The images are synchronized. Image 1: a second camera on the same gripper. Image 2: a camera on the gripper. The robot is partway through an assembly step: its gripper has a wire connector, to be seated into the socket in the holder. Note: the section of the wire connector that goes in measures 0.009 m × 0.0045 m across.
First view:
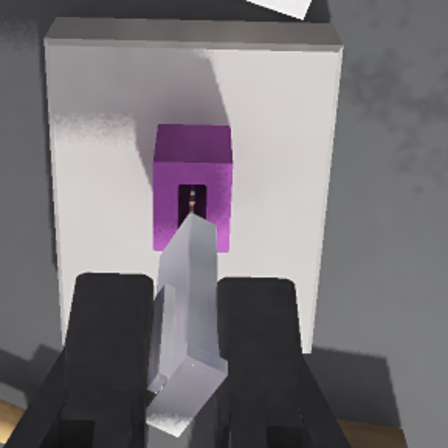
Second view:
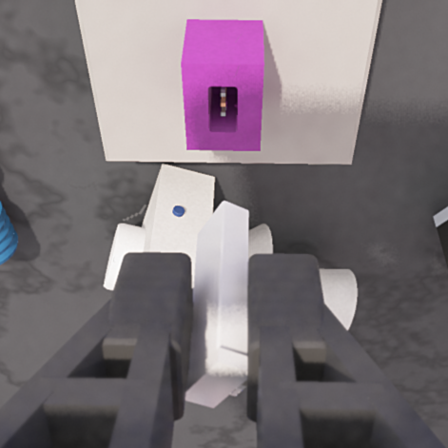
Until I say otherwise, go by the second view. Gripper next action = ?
Turn the wire connector 29 degrees counterclockwise, as seen from its tail end. Shift the wire connector 0.7 mm left and 7.0 mm closer to the camera. Then slide it straight in.
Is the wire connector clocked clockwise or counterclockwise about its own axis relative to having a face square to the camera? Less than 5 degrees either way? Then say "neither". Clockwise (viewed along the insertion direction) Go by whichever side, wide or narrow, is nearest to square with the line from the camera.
clockwise
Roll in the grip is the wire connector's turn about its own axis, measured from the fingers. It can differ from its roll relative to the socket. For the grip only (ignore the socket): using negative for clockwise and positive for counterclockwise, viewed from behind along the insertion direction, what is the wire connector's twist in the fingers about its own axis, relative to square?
-29°
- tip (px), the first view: (187, 240)
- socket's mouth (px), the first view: (191, 208)
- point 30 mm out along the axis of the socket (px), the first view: (188, 333)
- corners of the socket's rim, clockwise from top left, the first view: (177, 183), (207, 184), (205, 232), (177, 231)
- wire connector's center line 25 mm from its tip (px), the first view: (183, 374)
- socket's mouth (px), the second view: (222, 110)
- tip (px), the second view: (222, 222)
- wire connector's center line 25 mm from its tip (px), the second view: (216, 362)
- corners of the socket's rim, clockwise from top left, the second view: (207, 86), (237, 86), (237, 132), (209, 132)
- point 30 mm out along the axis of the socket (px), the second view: (216, 243)
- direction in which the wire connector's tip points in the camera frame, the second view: [0.02, -0.74, 0.68]
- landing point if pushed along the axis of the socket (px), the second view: (225, 143)
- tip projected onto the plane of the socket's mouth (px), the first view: (190, 172)
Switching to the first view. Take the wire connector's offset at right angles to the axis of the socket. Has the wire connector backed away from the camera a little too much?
No
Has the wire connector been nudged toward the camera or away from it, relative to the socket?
Toward it
